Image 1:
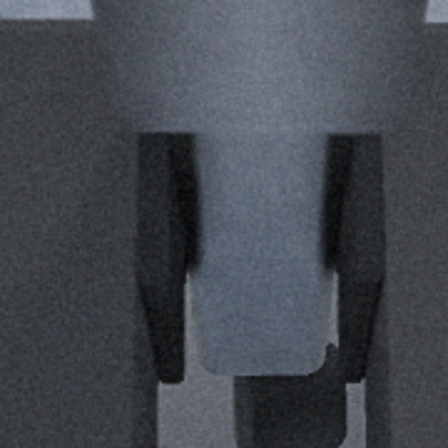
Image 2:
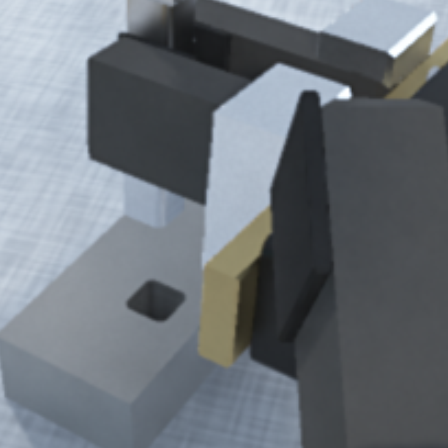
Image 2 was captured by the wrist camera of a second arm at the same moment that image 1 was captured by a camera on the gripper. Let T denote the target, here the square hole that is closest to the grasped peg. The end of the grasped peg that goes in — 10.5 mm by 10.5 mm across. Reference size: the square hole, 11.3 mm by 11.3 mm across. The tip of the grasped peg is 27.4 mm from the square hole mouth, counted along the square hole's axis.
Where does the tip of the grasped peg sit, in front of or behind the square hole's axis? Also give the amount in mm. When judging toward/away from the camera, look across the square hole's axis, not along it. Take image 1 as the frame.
0.1 mm in front
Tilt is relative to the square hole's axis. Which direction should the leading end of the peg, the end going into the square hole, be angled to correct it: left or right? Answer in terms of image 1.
right
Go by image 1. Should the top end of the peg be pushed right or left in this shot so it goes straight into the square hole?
Left.
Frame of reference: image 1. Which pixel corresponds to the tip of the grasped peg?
[261, 314]
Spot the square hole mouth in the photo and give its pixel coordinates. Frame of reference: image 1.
[289, 397]
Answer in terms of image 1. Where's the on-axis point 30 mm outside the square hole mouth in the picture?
[260, 302]
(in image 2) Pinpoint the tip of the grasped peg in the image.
[154, 209]
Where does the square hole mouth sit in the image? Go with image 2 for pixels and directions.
[156, 300]
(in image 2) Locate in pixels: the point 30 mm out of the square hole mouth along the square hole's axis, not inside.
[153, 199]
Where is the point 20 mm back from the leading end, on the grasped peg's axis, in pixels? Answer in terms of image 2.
[156, 129]
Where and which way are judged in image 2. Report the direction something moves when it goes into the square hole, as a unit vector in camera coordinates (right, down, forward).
[-0.01, 0.74, 0.67]
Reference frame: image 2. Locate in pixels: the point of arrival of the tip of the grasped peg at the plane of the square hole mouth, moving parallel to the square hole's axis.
[156, 301]
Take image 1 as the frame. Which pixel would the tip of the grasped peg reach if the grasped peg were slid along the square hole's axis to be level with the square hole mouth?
[288, 399]
